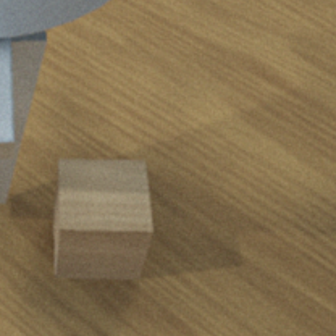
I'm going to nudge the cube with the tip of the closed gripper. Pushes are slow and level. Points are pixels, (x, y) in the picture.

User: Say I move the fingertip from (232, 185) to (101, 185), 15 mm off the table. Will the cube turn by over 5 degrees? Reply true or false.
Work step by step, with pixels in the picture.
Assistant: In the picture, it goes mostly left.
The center of mass is at (99, 220).
The push's line passes above the center of mass.
Pushing left, above the center of mass, turns it counterclockwise.
Answer: true
